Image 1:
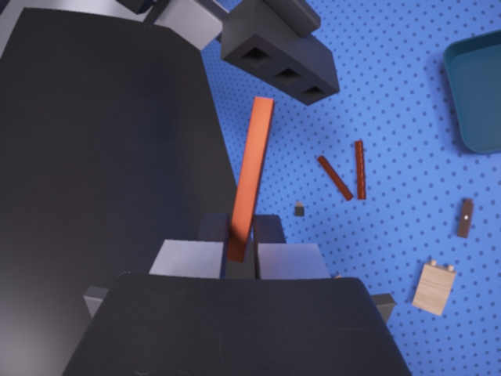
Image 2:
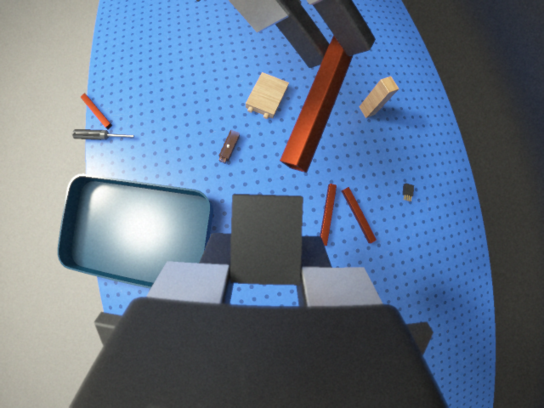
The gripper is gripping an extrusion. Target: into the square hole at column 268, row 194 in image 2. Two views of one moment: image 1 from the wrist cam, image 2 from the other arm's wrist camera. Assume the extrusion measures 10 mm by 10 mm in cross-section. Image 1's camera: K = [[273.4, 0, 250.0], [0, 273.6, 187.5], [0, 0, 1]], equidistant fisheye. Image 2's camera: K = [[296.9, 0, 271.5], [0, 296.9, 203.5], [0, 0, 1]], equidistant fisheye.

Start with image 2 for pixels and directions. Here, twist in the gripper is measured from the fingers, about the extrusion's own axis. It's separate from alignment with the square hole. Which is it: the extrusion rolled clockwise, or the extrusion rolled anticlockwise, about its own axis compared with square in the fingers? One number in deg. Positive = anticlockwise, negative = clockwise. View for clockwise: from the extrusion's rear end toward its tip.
12

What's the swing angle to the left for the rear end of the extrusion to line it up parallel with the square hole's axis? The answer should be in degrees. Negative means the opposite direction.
21

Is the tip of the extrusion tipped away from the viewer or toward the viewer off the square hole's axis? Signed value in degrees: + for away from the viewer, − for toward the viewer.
-5

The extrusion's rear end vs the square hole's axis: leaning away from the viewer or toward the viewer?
Away

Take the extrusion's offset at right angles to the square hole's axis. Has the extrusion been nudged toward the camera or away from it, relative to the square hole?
Away from it

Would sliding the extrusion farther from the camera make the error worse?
Yes

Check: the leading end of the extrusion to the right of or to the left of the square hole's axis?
Right

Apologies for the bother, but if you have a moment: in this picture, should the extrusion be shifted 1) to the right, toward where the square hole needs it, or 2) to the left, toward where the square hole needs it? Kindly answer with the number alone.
2
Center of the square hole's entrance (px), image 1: [255, 58]
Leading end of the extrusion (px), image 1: [265, 100]
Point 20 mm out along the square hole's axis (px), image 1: [256, 91]
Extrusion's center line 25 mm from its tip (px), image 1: [256, 148]
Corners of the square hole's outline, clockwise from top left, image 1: [238, 58], [255, 46], [273, 57], [256, 68]
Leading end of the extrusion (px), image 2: [293, 166]
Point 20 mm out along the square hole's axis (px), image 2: [270, 144]
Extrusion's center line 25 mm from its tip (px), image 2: [313, 118]
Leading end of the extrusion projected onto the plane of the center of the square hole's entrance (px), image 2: [292, 195]
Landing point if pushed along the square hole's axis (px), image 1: [264, 80]

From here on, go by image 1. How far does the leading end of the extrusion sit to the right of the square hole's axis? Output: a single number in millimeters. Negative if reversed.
3.8
